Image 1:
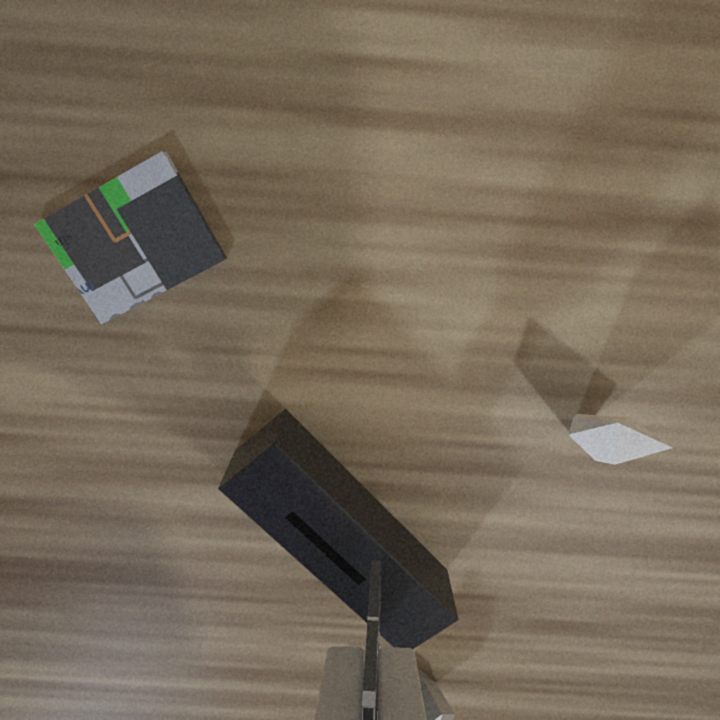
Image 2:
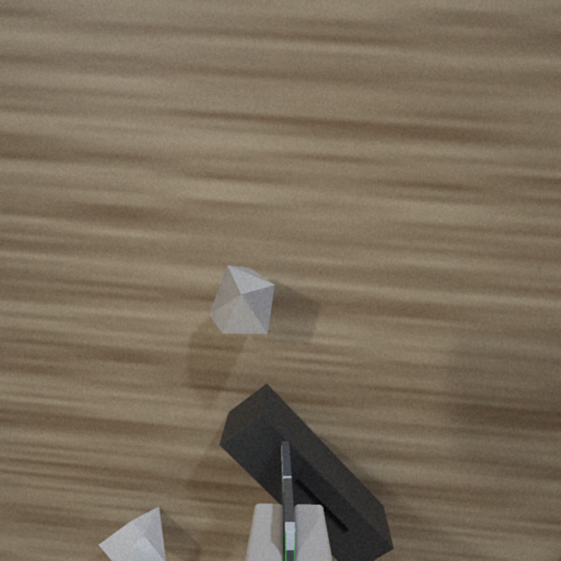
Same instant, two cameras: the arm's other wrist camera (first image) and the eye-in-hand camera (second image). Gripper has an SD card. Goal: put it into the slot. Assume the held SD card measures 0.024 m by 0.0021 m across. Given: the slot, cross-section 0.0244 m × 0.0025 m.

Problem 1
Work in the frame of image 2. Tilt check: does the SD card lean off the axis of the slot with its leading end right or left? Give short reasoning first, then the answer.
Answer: Leading end at (285, 477)
20 mm back along its center line: (287, 533)
If it were straight, that would be at (282, 537)
The difference has a component of 5.8 px right
At about 4.07 px/mm, that's 5.8 / 4.07 = 1.4 mm
Its back end leans asin(1.4 / 20) = 4° that way, so its leading end points left
Answer: Left
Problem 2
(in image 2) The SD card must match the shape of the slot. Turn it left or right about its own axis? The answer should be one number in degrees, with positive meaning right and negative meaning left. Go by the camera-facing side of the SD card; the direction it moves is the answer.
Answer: -41
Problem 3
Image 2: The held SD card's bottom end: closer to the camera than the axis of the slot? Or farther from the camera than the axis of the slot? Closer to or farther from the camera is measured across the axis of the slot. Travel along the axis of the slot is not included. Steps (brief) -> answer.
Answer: Image 2: leading end at (285, 477), slot at (321, 506)
Image 1: leading end at (375, 600), slot at (326, 549)
Let g be the gap along the axis, d the offset away from image 2's camera, and s the offset to the right in image 2
s ≈ -10.7 mm
In image 2 it looks -7.6 mm out along the axis: 0.71 g + 0.71 d + 0.04 s = -7.6
In image 1 it looks 10.1 mm out along the axis: 0.63 g - 0.77 d + 0.09 s = 10.1
Solving: g = 2.3 mm, d = -12.4 mm
Answer: Closer
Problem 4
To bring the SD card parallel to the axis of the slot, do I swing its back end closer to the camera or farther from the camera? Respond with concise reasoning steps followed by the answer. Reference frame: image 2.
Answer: Leading end at (285, 477)
20 mm back along its center line: (287, 533)
If it were straight, that would be at (282, 537)
The difference has a component of 4.1 px closer to the camera
At about 3.24 px/mm, that's 4.1 / 3.24 = 1.3 mm
Its back end leans asin(1.3 / 20) = 4° that way, so its leading end points farther from the camera
Answer: Farther
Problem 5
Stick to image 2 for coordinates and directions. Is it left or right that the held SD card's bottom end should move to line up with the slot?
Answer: Right
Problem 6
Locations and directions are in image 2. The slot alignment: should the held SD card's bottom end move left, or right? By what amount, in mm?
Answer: Right, 10.7 mm
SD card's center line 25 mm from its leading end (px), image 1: (370, 712)
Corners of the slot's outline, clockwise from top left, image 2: (292, 482), (298, 478), (349, 530), (343, 534)
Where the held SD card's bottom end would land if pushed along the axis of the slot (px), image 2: (285, 472)
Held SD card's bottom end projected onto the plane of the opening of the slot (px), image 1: (375, 593)
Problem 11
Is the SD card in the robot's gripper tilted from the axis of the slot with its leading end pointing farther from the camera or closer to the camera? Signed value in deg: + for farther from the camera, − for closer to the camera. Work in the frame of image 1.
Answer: -4
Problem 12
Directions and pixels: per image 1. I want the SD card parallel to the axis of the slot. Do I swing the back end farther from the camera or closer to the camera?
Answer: Closer
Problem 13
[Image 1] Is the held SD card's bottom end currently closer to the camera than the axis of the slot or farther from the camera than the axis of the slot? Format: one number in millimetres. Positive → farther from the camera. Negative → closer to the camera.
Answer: 12.0
